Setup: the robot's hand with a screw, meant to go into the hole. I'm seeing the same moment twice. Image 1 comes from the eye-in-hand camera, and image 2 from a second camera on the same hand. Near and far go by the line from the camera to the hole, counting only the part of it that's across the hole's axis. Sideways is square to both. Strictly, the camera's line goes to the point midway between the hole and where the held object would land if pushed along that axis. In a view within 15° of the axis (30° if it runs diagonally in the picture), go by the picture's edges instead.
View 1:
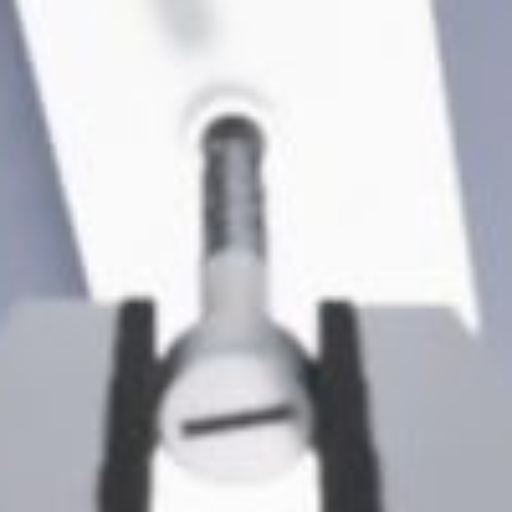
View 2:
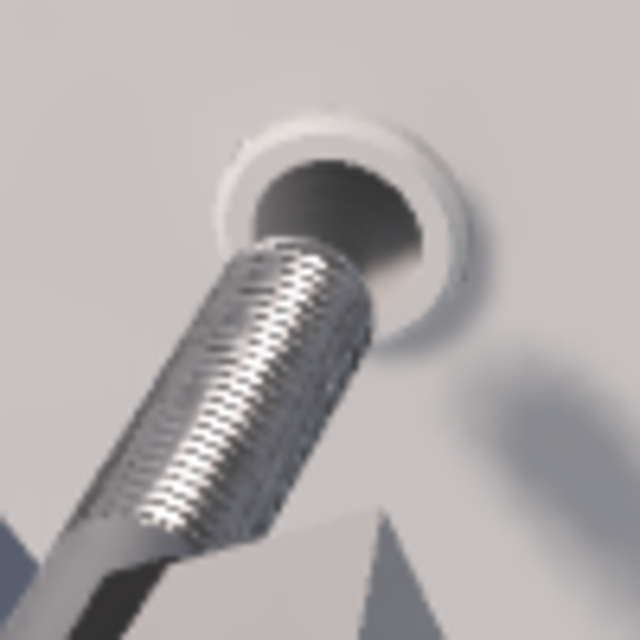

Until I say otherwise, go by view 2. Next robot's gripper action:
It's lined up and straight, so slide it straight in.
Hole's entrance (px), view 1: (233, 145)
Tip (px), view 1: (233, 170)
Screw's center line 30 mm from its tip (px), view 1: (236, 367)
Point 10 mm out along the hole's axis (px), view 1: (234, 198)
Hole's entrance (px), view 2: (338, 238)
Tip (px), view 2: (299, 305)
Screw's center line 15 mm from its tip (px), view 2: (168, 530)
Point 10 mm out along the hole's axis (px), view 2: (256, 375)
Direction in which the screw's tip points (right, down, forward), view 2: [0.02, -0.46, 0.89]
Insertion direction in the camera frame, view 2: [0.02, -0.46, 0.89]
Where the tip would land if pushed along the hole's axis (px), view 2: (338, 238)
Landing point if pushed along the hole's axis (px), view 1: (233, 144)
